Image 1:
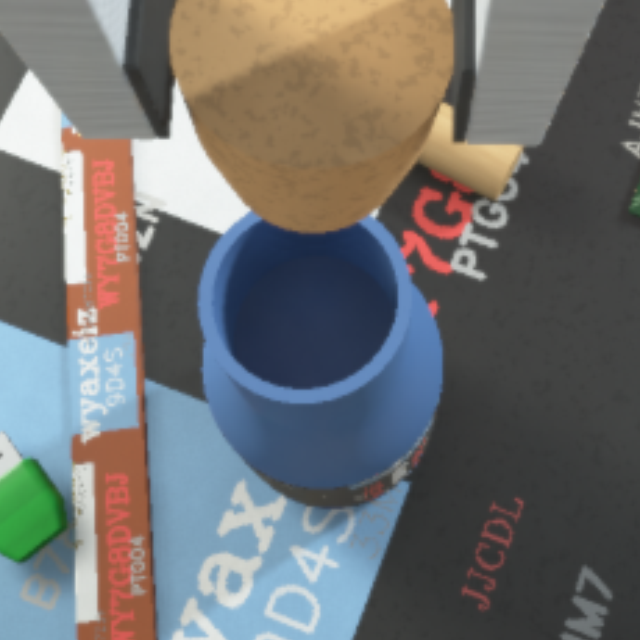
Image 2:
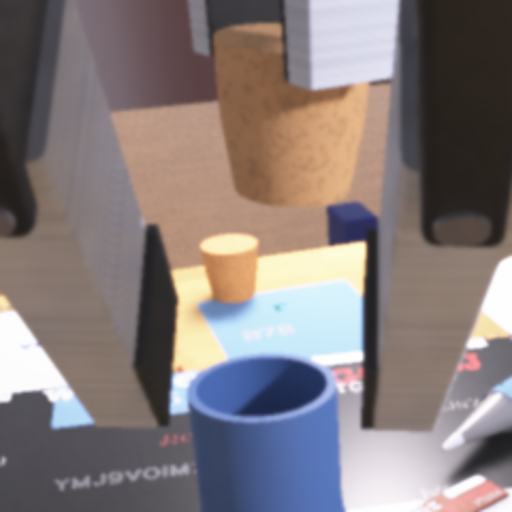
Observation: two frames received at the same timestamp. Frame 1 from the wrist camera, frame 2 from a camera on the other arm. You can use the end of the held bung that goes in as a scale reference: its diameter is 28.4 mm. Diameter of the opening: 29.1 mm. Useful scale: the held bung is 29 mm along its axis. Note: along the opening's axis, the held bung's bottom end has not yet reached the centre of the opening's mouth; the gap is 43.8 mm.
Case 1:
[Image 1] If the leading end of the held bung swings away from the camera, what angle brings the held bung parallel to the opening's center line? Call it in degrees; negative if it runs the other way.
2

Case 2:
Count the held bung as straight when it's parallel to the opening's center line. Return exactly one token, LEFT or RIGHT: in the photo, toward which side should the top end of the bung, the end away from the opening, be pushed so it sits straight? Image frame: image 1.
LEFT

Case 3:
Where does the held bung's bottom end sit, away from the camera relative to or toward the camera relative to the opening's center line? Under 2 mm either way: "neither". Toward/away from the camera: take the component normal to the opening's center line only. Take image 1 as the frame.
away

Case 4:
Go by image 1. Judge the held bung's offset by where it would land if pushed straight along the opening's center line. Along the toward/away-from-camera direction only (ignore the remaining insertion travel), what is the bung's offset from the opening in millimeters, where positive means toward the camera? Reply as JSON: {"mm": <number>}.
{"mm": -7.7}

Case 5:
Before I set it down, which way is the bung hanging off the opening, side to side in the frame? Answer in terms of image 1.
Right
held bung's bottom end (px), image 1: (313, 146)
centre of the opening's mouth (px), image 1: (305, 296)
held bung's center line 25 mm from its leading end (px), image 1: (314, 54)
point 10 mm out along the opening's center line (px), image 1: (301, 280)
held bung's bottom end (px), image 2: (292, 188)
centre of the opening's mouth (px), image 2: (261, 385)
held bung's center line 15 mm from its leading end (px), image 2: (292, 113)
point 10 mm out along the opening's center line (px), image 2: (258, 344)
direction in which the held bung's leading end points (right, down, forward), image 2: [-0.04, 0.86, 0.51]
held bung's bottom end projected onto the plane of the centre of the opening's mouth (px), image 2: (304, 380)
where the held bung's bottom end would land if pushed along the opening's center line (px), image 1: (329, 242)
